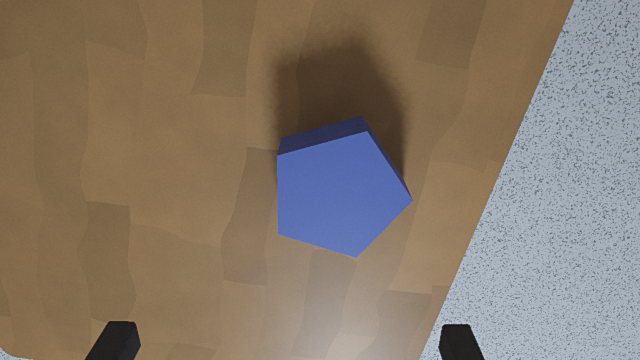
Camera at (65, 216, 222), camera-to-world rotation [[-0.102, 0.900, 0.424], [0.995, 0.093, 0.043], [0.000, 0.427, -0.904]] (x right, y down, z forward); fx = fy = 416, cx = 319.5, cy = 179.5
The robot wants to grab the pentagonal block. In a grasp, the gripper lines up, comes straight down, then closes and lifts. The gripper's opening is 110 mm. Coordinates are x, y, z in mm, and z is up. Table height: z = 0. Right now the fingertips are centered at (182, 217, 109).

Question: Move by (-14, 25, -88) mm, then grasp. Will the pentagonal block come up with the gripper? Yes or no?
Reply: Yes

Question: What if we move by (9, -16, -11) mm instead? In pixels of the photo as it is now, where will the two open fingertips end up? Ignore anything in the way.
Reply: (109, 327) and (387, 329)

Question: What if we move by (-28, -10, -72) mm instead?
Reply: (171, 179) and (394, 182)
